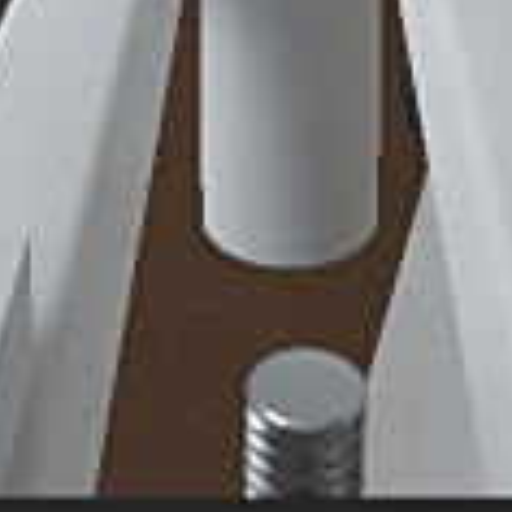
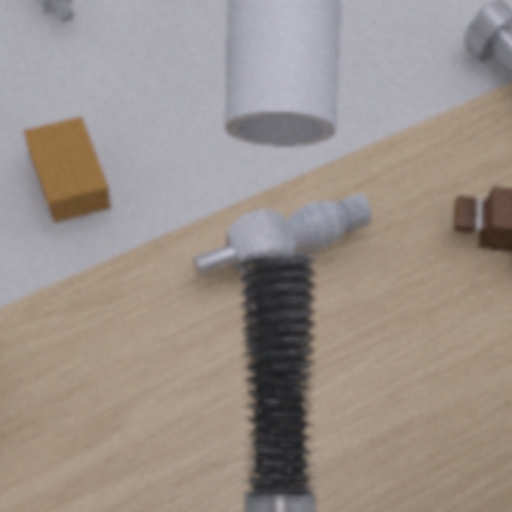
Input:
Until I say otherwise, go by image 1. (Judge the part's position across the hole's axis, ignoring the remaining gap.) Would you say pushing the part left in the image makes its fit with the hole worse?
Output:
No
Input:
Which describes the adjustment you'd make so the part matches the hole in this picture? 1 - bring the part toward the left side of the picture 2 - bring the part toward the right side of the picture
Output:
1
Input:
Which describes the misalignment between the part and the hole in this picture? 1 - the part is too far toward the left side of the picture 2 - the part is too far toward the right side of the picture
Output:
2
